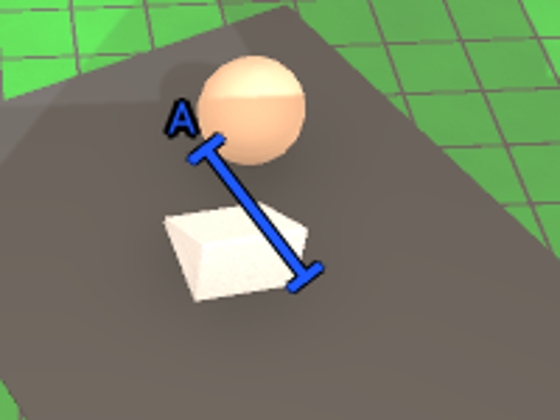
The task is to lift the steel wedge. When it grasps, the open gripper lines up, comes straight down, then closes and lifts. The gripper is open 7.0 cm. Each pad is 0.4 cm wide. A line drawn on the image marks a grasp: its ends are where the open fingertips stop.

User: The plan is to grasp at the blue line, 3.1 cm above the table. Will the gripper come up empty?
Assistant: Yes.
